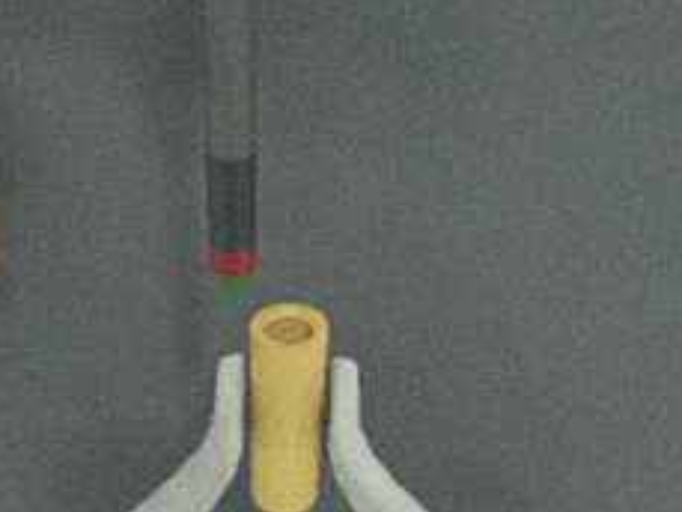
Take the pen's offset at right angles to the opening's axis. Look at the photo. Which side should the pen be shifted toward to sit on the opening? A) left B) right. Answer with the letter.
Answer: B

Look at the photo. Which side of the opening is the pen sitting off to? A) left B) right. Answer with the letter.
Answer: A

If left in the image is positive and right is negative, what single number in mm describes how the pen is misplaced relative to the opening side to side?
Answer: +9.8 mm

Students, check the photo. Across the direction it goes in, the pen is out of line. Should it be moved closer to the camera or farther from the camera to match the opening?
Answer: Farther

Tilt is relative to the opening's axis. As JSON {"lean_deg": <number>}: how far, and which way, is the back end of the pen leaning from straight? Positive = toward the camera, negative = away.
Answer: {"lean_deg": -3.2}

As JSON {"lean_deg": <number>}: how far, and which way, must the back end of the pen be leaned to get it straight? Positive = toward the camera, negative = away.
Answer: {"lean_deg": 3.2}

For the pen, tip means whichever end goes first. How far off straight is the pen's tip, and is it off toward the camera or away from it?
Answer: 3.2°, toward the camera
